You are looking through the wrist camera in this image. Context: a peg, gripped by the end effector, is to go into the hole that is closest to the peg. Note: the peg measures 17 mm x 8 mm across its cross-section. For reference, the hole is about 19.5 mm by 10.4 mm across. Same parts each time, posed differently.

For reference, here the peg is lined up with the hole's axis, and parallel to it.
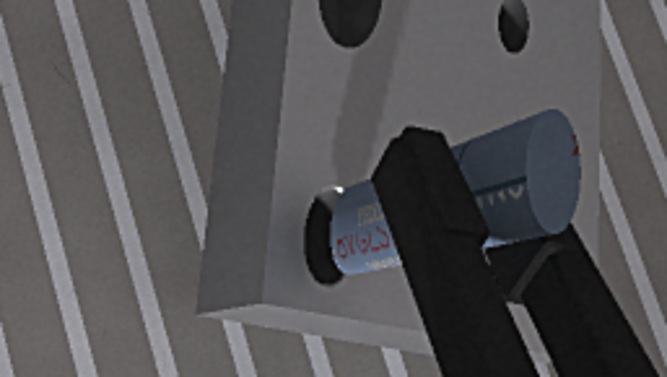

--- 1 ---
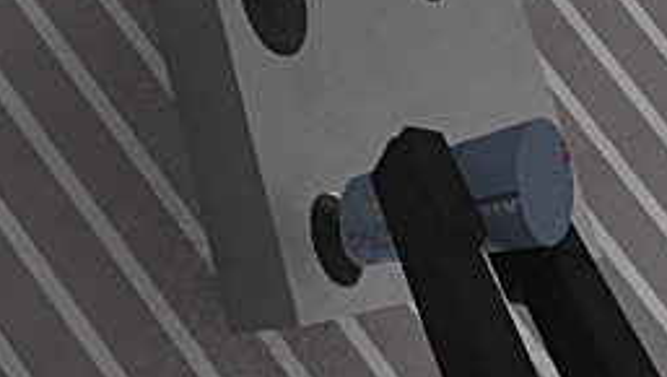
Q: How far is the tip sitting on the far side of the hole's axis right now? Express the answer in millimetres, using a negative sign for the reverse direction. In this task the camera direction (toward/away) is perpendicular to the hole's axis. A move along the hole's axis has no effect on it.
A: -2.4

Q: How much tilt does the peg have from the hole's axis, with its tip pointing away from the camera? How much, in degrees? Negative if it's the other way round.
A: 4
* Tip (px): [359, 220]
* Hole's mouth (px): [337, 239]
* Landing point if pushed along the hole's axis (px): [323, 231]
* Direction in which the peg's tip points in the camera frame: [-0.13, 0.19, 0.97]

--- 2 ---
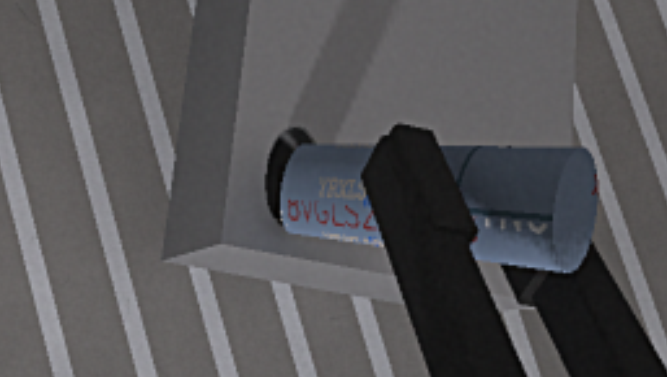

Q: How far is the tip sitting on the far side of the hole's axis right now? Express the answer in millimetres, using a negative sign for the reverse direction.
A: -1.5

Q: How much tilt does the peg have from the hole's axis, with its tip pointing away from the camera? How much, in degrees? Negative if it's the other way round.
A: -10
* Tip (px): [299, 188]
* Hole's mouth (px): [293, 176]
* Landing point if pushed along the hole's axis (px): [291, 191]
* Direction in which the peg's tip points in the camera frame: [-0.41, 0.03, 0.91]

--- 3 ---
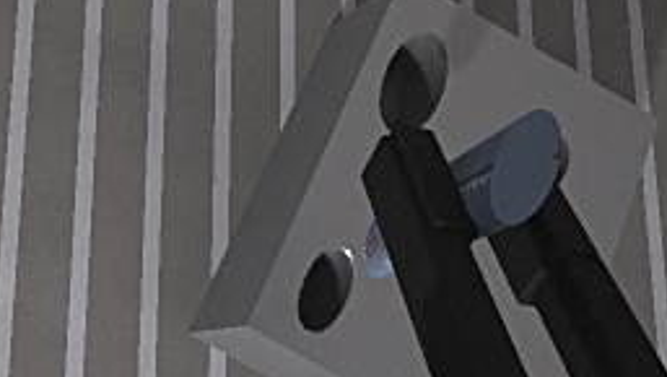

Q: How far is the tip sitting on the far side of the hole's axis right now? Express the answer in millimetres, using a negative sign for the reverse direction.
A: 1.8

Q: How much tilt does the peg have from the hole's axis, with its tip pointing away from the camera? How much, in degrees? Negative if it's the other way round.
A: 10
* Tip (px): [389, 236]
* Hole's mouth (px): [326, 289]
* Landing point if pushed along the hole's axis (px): [325, 252]
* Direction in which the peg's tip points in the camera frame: [0.00, 0.27, 0.96]

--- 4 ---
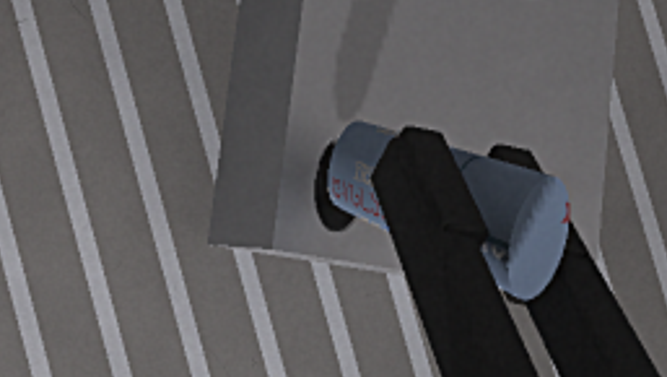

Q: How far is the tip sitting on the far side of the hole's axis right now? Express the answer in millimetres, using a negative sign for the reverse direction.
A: -2.6

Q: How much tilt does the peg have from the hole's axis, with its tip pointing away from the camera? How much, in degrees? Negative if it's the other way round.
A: 2
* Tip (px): [349, 164]
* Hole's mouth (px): [340, 183]
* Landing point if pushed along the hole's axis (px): [326, 167]
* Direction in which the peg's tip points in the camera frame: [-0.15, -0.11, 0.98]

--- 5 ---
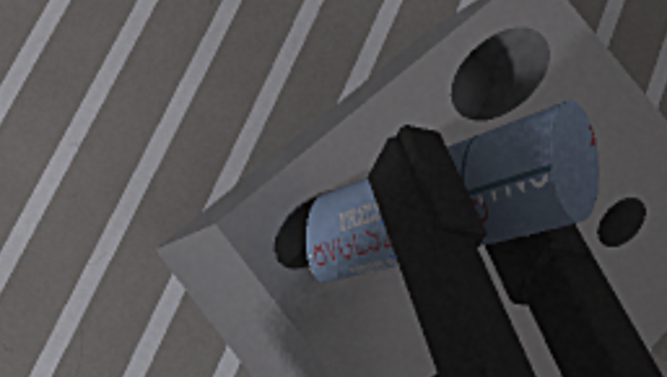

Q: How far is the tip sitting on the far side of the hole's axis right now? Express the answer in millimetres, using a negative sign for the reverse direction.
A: 0.3

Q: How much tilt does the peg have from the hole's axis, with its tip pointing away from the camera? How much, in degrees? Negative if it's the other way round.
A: -9
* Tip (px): [324, 238]
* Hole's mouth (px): [316, 229]
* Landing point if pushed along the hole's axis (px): [321, 238]
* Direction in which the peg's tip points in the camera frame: [-0.33, 0.29, 0.90]

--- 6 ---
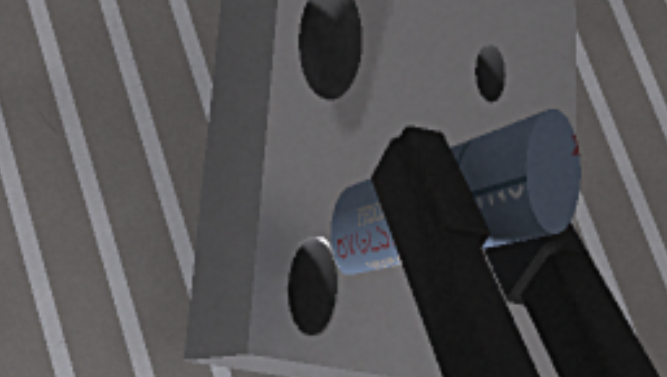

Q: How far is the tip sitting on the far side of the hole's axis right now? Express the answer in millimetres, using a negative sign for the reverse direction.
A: 3.5

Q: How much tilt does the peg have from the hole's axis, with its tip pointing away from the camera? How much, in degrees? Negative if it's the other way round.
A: 1
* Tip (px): [350, 229]
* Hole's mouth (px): [313, 285]
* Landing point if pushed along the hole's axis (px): [315, 241]
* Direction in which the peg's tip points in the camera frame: [-0.18, 0.24, 0.95]
